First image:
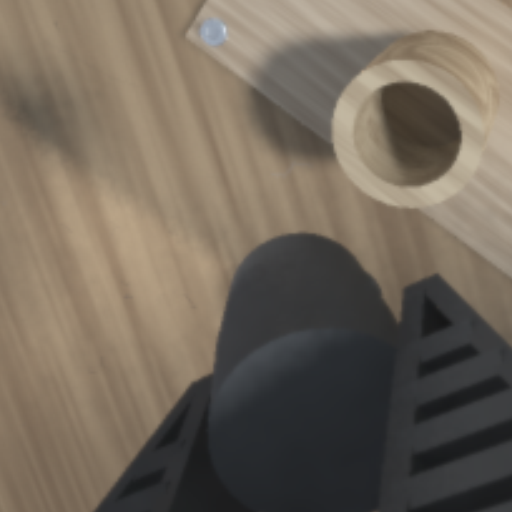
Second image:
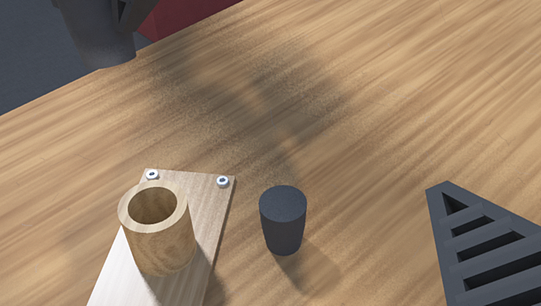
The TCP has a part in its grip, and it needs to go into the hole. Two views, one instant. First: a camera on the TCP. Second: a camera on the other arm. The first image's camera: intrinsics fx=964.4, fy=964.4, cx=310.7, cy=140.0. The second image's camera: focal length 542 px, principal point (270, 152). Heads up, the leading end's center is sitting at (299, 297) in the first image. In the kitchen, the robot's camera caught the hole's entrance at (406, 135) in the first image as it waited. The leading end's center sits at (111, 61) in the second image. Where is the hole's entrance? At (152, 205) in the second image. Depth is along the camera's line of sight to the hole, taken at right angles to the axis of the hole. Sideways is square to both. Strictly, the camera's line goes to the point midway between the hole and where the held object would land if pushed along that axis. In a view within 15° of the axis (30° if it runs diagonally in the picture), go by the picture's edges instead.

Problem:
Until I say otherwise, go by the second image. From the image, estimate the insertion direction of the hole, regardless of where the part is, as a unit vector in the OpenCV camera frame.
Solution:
[0.03, 0.71, 0.70]

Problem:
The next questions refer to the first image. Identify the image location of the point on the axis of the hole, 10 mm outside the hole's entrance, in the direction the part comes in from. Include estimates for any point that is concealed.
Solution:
(396, 150)

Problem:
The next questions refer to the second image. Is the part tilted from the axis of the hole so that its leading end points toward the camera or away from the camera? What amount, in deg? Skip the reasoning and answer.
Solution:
Toward, 21°

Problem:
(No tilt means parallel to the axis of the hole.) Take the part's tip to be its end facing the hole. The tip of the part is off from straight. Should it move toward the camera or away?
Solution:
away

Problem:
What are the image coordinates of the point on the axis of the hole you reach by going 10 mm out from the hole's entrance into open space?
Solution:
(148, 189)

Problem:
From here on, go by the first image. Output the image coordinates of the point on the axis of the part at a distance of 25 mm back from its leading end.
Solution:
(320, 415)

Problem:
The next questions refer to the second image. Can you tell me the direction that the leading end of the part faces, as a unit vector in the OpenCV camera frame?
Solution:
[0.17, 0.89, 0.42]

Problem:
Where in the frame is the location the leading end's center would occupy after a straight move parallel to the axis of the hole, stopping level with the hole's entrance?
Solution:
(151, 205)

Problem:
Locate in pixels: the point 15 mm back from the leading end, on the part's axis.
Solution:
(97, 15)

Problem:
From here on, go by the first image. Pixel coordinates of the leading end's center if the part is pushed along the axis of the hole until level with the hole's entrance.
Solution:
(406, 134)

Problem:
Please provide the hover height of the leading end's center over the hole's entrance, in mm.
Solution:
72 mm

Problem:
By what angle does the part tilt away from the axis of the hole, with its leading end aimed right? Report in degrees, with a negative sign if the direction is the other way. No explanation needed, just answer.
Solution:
-21

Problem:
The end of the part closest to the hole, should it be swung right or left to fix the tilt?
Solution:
It should be swung right.
